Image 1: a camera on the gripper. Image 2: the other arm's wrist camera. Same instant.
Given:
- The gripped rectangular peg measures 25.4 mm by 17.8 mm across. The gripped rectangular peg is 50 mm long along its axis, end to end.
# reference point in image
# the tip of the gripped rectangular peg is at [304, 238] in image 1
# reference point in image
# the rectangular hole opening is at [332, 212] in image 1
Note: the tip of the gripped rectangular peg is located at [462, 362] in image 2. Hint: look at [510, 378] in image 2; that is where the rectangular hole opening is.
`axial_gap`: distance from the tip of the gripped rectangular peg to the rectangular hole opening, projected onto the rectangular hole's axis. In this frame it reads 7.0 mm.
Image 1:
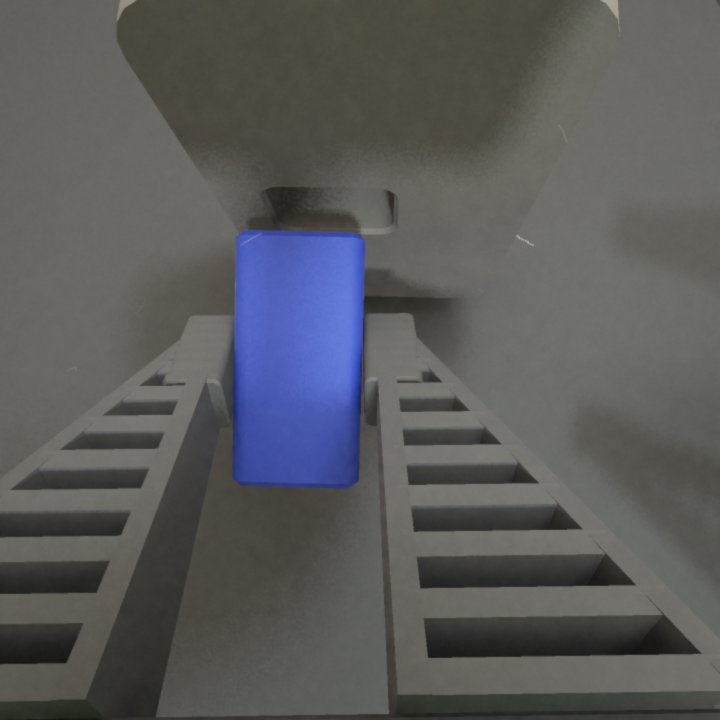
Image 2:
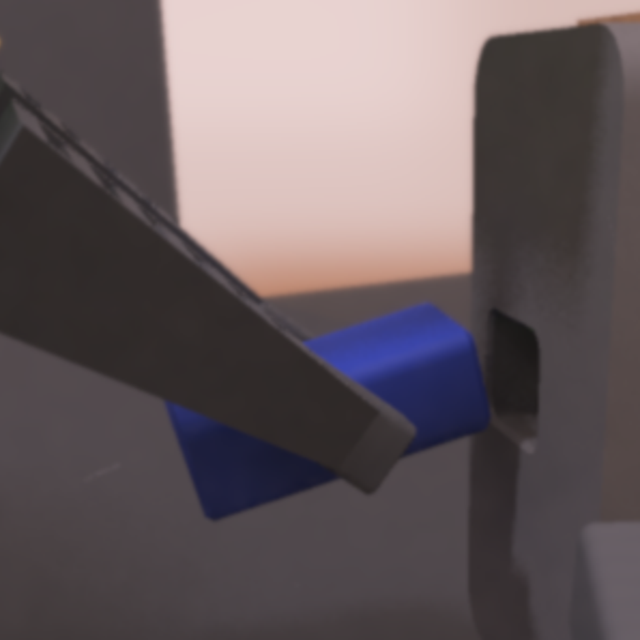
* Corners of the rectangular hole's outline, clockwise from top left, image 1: [261, 189], [393, 191], [393, 232], [281, 230]
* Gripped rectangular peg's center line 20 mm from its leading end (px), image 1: [302, 335]
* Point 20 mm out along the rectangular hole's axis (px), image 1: [326, 302]
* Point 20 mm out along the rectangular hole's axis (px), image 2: [395, 387]
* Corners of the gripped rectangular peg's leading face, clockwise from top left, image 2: [433, 304], [474, 335], [492, 424], [451, 386]
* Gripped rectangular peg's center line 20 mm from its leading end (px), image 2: [351, 399]
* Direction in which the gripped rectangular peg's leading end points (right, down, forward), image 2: [0.94, -0.33, 0.11]
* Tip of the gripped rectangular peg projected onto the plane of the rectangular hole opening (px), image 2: [501, 360]
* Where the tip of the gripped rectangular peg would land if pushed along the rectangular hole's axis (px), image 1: [306, 207]

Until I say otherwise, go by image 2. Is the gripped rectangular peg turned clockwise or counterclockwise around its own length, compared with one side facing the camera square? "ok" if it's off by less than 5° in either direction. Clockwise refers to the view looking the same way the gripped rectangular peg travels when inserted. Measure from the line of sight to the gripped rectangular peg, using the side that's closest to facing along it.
Clockwise

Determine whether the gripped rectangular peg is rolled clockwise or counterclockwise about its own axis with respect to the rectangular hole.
Clockwise

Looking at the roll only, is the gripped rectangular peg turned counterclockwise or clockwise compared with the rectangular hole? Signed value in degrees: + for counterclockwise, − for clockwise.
-3.6

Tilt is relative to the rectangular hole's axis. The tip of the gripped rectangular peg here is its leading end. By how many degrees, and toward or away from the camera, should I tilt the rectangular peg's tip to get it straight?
2.8 degrees, away from the camera.

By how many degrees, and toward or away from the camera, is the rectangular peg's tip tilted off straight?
2.8 degrees, toward the camera.

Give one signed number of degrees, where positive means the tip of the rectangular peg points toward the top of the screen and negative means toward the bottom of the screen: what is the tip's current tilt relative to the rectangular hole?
13.8

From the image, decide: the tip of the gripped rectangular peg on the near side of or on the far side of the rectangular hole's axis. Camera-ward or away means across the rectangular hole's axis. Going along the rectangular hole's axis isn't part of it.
Far side
